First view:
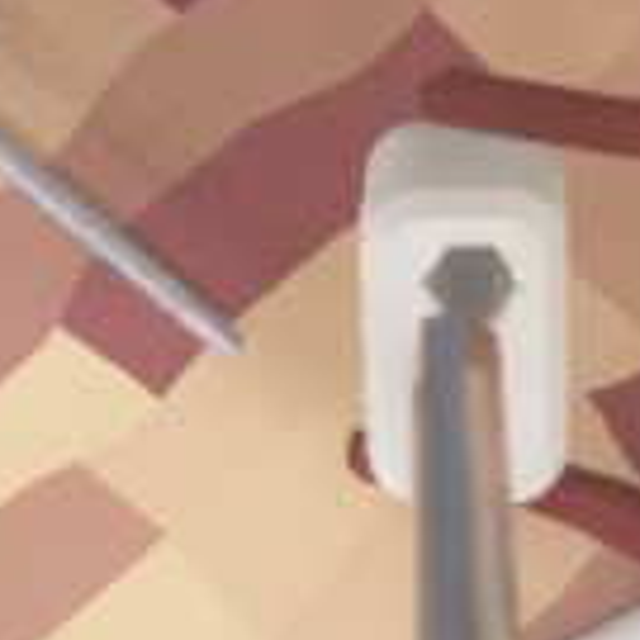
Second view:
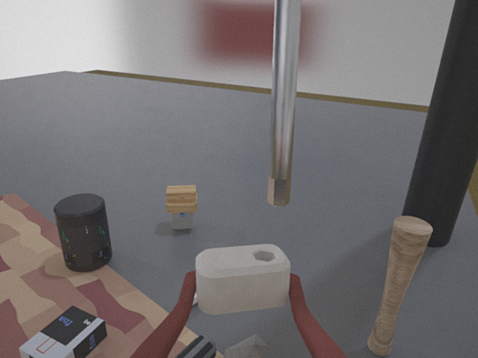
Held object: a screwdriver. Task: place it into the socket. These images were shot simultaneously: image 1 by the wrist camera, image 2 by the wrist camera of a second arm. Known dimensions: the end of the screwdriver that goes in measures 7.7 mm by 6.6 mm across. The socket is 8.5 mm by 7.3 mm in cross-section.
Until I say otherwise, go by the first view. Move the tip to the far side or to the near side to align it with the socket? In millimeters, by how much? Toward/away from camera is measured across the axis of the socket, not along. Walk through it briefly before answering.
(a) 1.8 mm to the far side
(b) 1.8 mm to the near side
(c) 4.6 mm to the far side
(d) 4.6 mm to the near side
The first view: tip at (455, 343), socket at (471, 285)
The second view: tip at (278, 203), socket at (264, 254)
Let g be the gap along the axis, d the offset away from the first view's camera, and s the offset to the right in the first view
s ≈ -1.3 mm
In the first view it looks 4.8 mm out along the axis: 0.47 g + 0.88 d = 4.8
In the second view it looks 17.6 mm out along the axis: 0.87 g - 0.12 d - 0.47 s = 17.6
Solving: g = 18.9 mm, d = -4.6 mm
=> c

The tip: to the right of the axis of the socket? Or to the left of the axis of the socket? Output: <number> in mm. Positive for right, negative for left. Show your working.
Tip at (455, 343), socket at (471, 285)
Gap along the axis ≈ 18.8 mm
Pushed straight in, it lands at (457, 238)
Its miss has a component of 15.0 px left
Scale that way ≈ 11.35 px/mm
Offset = 15.0 / 11.35 = 1.3 mm
=> -1.3

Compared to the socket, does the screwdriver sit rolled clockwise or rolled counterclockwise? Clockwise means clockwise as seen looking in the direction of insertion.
Counterclockwise
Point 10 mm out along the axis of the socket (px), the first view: (471, 340)
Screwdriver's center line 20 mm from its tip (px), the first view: (460, 473)
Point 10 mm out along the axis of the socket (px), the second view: (265, 229)
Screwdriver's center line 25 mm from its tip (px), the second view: (281, 131)
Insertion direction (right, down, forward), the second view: [-0.01, 0.96, 0.29]
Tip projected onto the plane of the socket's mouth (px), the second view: (276, 252)

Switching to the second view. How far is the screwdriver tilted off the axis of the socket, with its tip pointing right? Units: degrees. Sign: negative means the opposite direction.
0
